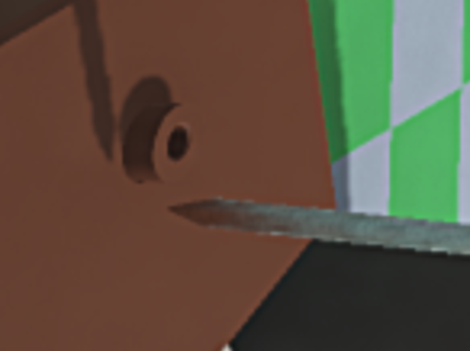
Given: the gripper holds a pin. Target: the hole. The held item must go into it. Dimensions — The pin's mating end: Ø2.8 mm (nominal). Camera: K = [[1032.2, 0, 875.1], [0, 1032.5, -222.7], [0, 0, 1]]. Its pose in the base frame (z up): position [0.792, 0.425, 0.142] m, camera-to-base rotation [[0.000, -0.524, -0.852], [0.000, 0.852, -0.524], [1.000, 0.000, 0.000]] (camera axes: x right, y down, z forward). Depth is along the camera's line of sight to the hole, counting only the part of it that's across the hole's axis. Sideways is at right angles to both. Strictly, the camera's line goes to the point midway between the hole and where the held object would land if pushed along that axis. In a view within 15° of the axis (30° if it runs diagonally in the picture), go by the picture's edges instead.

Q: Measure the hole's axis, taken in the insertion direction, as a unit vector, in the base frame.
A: [0.00, 0.00, -1.00]

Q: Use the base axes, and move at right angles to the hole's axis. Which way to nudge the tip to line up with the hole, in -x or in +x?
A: -x

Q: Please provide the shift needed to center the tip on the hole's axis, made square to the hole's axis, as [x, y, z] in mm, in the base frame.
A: [-1.3, -6.9, 0.0]

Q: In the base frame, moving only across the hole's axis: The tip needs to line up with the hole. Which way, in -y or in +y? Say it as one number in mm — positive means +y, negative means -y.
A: -7

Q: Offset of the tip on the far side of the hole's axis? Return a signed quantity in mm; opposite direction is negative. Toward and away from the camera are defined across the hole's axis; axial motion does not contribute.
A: -3

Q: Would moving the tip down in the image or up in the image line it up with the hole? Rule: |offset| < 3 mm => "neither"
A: Up

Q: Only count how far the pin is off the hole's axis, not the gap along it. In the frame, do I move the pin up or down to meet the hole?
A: up

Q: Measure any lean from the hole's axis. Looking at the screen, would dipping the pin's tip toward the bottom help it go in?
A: Yes

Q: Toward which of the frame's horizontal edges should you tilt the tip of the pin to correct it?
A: Toward the bottom edge

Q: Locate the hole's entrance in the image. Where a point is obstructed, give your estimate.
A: (179, 142)

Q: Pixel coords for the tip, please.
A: (169, 208)

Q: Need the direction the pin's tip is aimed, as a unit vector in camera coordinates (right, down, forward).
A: [-1.00, -0.10, 0.00]

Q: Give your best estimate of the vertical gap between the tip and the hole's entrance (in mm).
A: 2 mm

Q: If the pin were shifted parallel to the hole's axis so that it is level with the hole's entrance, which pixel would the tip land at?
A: (148, 208)

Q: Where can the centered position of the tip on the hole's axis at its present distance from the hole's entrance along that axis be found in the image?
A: (198, 142)
